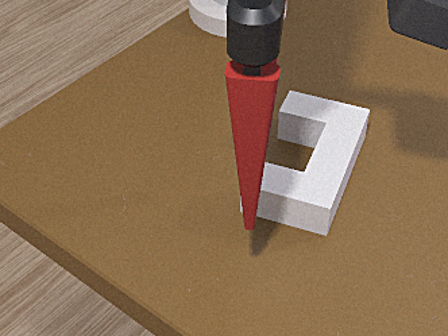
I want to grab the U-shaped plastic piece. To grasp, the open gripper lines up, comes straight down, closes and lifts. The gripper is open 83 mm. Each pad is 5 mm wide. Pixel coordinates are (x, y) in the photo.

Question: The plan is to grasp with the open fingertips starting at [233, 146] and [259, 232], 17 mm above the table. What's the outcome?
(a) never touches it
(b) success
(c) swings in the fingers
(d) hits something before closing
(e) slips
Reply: e
